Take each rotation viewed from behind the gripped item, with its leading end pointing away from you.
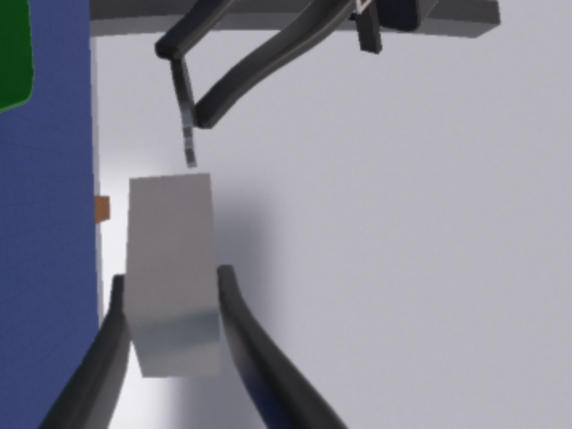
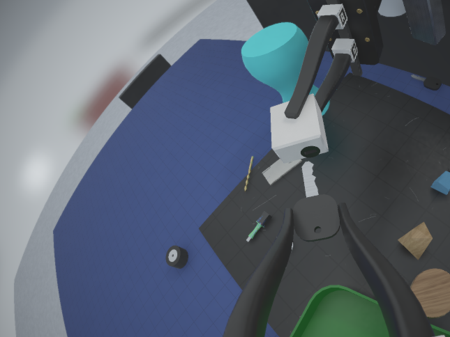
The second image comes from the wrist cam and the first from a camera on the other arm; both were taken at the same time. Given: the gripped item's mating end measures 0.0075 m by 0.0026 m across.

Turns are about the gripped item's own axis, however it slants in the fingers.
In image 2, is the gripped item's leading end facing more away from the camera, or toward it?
Away
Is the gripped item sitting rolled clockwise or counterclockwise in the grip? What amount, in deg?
7° counterclockwise
